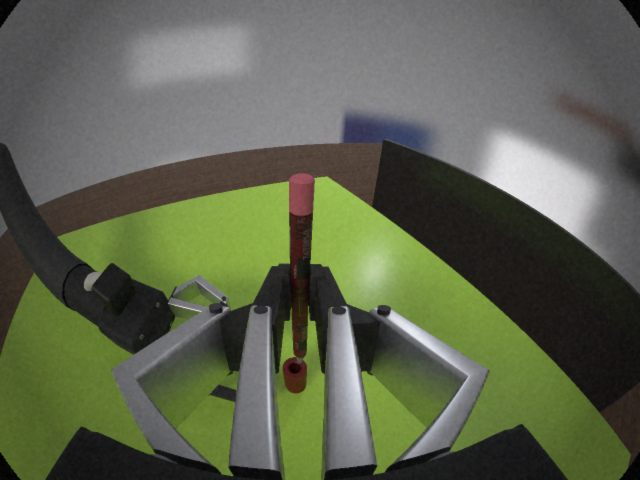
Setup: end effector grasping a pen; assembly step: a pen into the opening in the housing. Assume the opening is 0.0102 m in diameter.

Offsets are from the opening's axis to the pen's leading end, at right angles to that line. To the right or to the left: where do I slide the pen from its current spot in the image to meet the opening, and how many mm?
To the left, 4.5 mm
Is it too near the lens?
Yes
